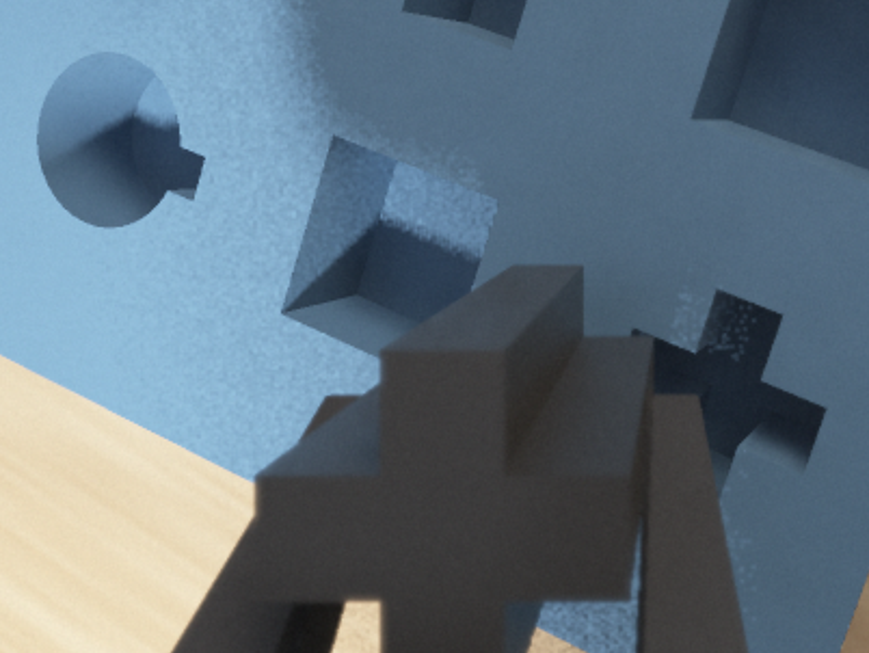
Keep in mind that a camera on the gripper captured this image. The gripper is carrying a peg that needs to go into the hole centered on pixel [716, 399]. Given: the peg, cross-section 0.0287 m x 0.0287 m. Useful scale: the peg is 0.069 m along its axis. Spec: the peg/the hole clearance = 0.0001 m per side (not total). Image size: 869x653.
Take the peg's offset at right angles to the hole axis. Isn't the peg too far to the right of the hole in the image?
No

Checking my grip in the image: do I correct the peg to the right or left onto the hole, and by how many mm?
Right, 21.3 mm

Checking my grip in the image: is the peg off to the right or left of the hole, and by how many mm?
Left, 21.3 mm

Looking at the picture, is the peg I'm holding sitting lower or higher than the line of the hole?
higher

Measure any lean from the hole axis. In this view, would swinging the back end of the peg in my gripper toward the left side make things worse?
No

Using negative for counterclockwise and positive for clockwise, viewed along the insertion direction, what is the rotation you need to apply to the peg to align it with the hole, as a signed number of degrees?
+19°

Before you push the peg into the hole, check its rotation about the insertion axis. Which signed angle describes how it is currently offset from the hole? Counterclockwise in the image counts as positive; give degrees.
+19°
